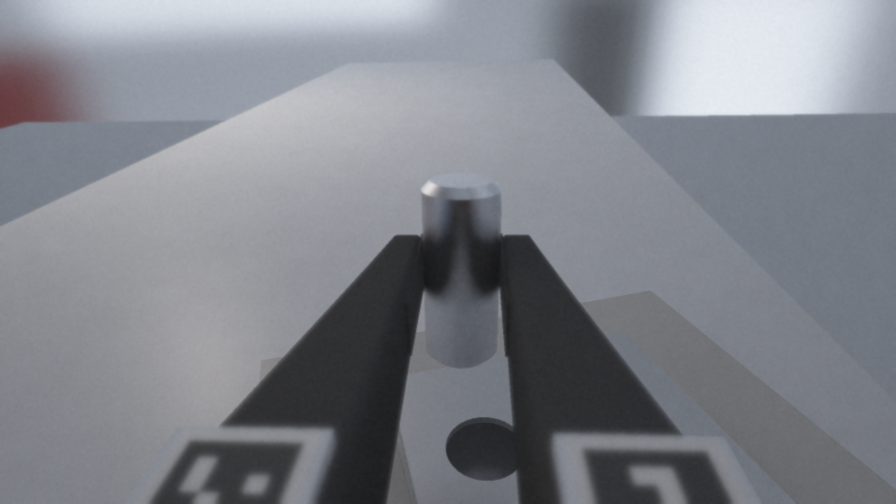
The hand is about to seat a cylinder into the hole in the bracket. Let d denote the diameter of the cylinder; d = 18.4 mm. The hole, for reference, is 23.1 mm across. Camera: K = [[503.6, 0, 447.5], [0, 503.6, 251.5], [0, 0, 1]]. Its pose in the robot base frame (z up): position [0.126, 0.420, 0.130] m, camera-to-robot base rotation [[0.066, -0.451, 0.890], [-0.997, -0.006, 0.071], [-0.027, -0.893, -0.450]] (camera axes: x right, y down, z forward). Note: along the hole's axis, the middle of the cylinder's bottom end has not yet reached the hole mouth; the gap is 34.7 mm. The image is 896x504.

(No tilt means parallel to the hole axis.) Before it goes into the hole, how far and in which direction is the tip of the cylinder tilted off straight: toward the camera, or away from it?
5° toward the camera

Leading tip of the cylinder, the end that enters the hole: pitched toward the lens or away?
Toward the lens

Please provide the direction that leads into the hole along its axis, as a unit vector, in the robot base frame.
[0.00, 0.00, -1.00]

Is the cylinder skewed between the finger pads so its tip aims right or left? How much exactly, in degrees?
Left, 1°

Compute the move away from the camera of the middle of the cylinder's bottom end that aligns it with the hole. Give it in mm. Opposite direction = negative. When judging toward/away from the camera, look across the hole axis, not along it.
0.9

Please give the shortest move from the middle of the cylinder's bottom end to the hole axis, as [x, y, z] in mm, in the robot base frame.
[1.0, -6.4, 0.0]

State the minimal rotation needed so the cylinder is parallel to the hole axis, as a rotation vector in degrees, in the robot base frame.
[-1, -5, 0]

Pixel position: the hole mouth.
(485, 446)

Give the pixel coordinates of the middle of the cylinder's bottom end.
(461, 352)

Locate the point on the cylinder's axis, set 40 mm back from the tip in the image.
(461, 201)

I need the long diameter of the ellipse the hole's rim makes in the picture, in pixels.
80 px

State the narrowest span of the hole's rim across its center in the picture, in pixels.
63 px

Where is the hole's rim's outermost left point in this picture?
(445, 446)

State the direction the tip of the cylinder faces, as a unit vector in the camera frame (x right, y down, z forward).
[0.01, 0.93, 0.37]

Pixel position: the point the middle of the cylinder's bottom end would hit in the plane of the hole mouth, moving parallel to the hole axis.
(463, 448)
